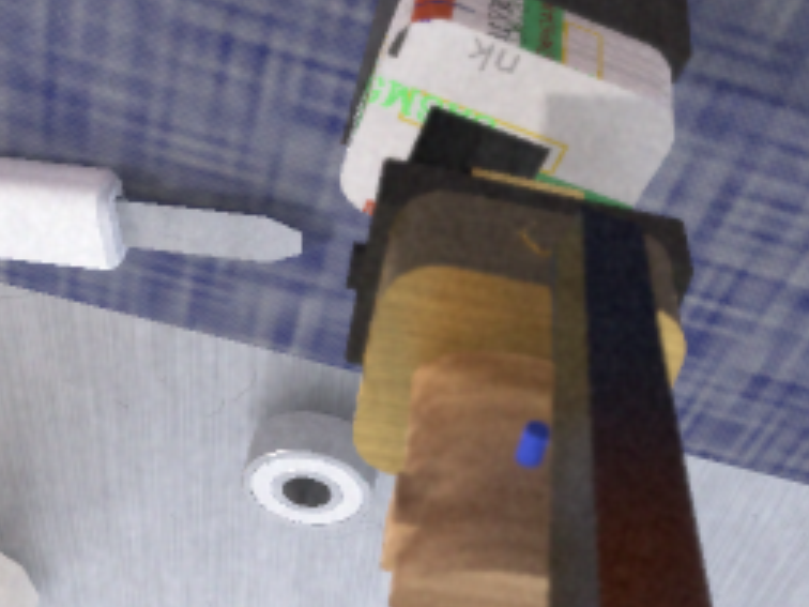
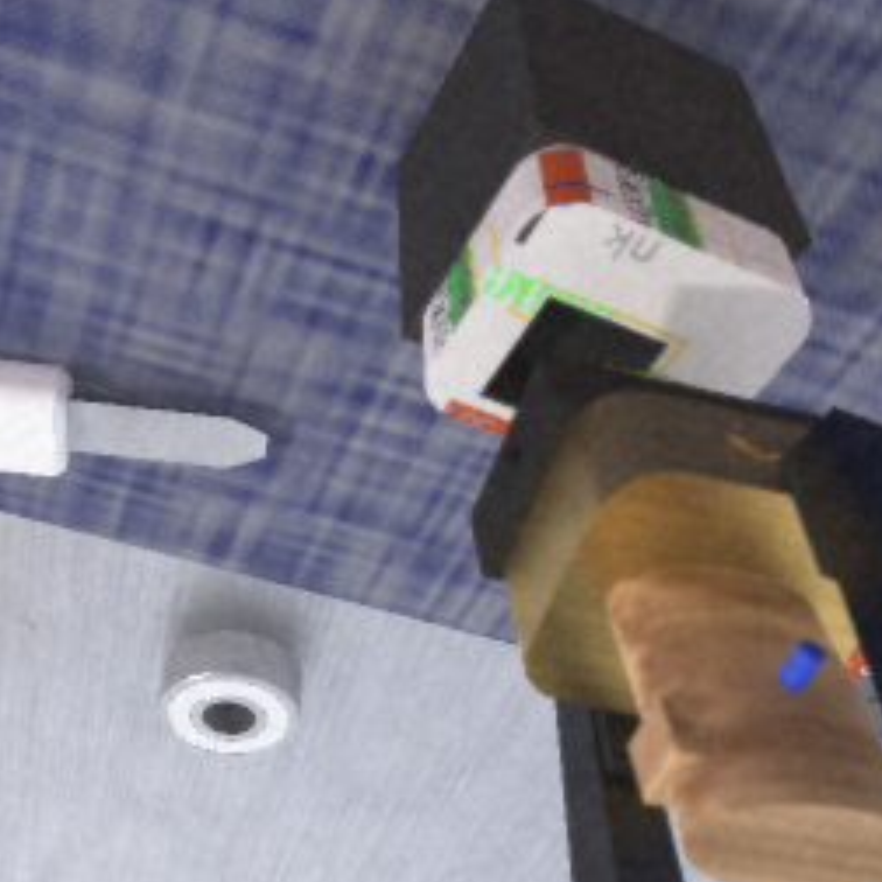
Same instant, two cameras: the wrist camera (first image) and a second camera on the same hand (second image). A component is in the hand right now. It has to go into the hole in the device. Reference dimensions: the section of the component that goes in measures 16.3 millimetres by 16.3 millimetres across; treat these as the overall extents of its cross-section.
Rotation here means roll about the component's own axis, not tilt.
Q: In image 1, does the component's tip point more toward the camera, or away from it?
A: Away
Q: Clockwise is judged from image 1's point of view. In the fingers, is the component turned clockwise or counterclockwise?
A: Counterclockwise
